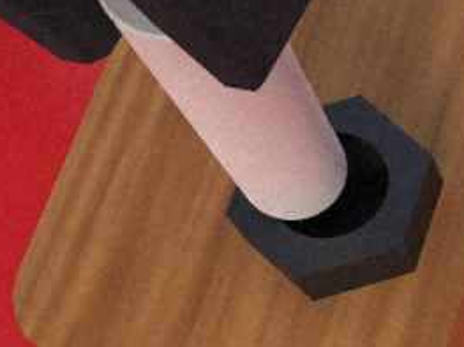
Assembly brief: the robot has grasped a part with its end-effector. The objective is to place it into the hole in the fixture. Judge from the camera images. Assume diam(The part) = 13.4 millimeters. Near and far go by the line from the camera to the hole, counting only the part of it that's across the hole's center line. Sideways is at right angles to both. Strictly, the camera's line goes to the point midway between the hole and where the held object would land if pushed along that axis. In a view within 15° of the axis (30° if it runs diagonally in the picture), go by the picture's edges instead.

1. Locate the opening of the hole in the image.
[329, 184]
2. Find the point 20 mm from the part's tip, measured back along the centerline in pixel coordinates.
[250, 102]
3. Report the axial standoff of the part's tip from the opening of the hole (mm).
1.4 mm
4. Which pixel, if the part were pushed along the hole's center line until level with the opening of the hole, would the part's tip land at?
[296, 174]
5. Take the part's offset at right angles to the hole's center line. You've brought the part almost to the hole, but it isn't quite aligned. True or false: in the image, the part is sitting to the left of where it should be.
True
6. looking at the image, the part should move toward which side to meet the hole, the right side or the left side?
the right side
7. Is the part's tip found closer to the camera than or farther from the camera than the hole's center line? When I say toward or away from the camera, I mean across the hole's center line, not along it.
farther
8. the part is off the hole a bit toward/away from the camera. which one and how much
away, 3.6 mm
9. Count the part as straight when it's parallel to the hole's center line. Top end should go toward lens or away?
away
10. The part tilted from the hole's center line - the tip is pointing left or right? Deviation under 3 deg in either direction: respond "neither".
neither
